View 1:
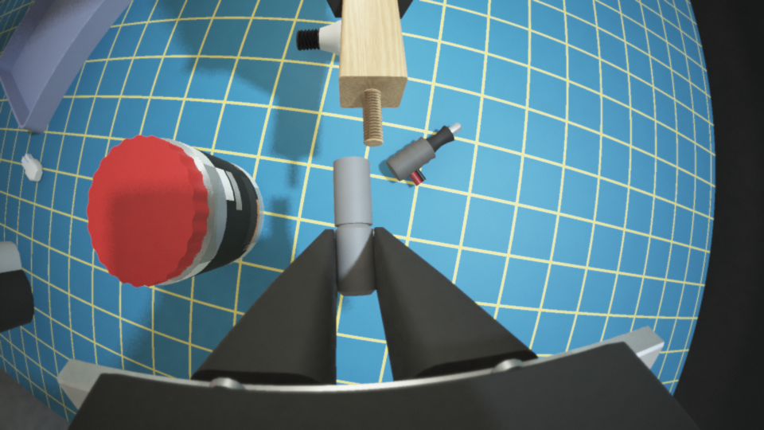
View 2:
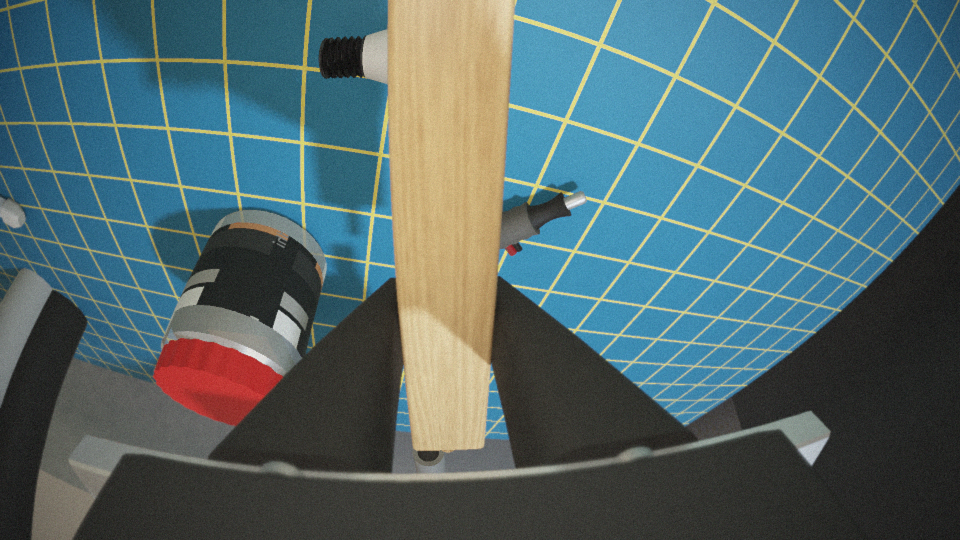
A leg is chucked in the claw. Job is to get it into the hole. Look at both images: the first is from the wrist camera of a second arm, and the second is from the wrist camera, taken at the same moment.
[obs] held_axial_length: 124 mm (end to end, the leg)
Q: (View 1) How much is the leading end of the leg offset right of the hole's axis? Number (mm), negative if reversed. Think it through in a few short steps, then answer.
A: Leading end at x=373, y=143, hole at x=351, y=162
Gap along the axis ≈ 5.7 mm
Pushed straight in, it lands at x=374, y=161
Its miss has a component of 23.0 px right
Scale that way ≈ 3.48 px/mm
Offset = 23.0 / 3.48 = 6.6 mm
Answer: 6.6
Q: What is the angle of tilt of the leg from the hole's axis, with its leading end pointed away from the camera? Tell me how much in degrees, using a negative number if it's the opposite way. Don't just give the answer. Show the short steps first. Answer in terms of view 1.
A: Leading end at x=373, y=143
50 mm back along its center line: x=368, y=17
If it were straight, that would be at x=367, y=17
The difference has a component of 0.1 px toward the camera
At about 1.82 px/mm, that's 0.1 / 1.82 = 0.1 mm
Its back end leans asin(0.1 / 50) = 0° that way
Answer: 0
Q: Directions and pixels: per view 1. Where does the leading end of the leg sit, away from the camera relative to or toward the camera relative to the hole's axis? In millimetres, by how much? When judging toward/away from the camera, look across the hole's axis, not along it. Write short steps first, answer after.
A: View 1: leading end at x=373, y=143, hole at x=351, y=162
View 2: leading end at x=447, y=444, hole at x=428, y=452
Let g be the gap along the axis, d the offset away from view 1's camera, and s the offset to the right in view 1
s ≈ 6.6 mm
In view 1 it looks 5.4 mm out along the axis: 0.95 g - 0.32 d + 0.01 s = 5.4
In view 2 it looks 1.6 mm out along the axis: 0.43 g + 0.89 d - 0.14 s = 1.6
Solving: g = 5.7 mm, d = 0.1 mm
Answer: 0.1 mm away
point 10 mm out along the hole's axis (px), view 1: x=350, y=131
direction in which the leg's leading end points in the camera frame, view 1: [0.04, 0.99, -0.15]
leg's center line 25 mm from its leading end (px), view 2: x=447, y=405
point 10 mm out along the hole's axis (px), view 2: x=426, y=438
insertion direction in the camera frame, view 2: [-0.04, 0.76, 0.65]
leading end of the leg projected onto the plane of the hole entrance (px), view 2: x=448, y=452
